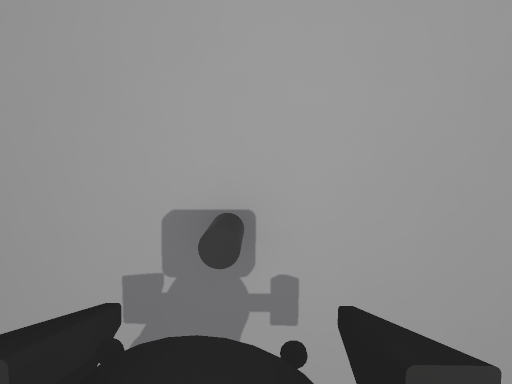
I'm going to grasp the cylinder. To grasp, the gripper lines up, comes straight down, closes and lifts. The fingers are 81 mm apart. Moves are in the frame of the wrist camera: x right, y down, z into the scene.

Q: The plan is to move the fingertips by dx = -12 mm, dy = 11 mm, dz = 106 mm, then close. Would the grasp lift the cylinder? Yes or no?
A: No
